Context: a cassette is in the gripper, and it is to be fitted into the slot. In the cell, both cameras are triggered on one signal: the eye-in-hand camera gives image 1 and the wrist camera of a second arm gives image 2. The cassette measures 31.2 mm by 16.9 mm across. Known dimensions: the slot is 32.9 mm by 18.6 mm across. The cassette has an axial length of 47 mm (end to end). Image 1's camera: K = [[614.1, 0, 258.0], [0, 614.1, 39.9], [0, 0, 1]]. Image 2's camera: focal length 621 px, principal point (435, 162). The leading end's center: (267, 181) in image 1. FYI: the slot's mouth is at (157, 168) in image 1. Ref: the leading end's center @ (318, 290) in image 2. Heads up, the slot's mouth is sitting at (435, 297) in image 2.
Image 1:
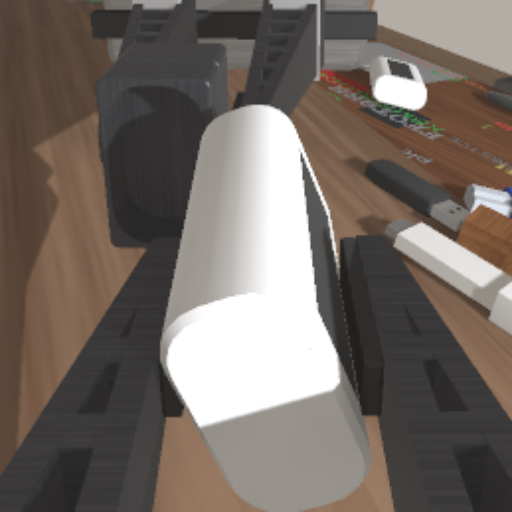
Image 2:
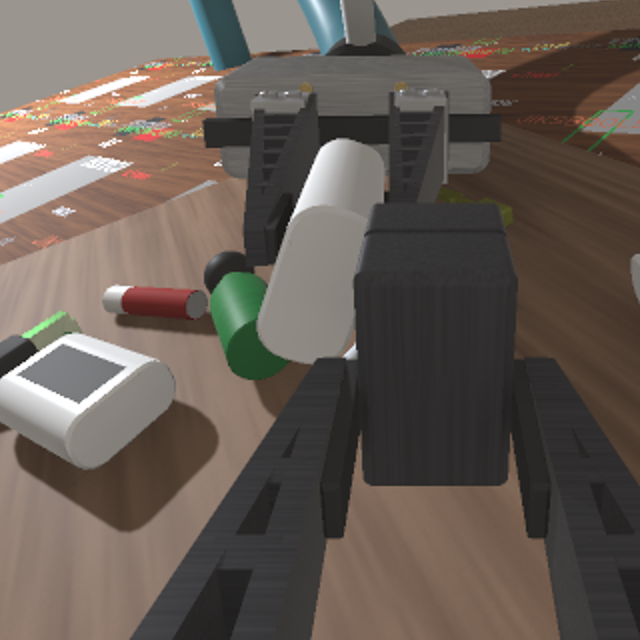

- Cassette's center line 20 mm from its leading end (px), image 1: (267, 254)
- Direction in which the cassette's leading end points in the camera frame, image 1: [0.01, -0.32, 0.95]
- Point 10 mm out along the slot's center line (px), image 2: (435, 268)
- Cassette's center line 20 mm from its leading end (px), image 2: (328, 243)
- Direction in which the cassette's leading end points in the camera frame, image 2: [0.07, 0.29, -0.96]
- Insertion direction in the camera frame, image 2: [0.00, 0.33, -0.94]
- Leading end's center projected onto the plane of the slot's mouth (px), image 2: (314, 299)
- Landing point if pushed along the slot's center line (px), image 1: (268, 173)
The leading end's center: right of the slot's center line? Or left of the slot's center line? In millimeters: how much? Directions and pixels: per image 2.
20.2 mm left
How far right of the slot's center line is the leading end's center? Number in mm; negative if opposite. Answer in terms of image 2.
-20.2
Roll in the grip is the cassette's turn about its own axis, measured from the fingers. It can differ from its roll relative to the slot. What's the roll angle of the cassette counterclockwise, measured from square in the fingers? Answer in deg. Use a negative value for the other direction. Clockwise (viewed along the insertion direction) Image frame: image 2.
20
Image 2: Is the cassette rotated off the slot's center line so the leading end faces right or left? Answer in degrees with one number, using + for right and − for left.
3
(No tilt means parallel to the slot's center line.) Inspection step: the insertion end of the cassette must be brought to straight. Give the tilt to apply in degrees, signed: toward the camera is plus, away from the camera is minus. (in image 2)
-3°
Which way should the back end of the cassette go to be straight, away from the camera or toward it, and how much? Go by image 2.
Toward the camera, 3 degrees.
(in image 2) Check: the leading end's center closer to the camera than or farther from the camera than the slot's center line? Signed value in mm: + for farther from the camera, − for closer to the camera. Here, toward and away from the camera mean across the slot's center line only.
4.1
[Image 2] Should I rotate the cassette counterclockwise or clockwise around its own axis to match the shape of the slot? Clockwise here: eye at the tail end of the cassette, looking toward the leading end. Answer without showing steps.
Clockwise
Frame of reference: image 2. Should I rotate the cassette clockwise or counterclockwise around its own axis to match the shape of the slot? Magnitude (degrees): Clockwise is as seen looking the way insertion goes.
20 degrees clockwise
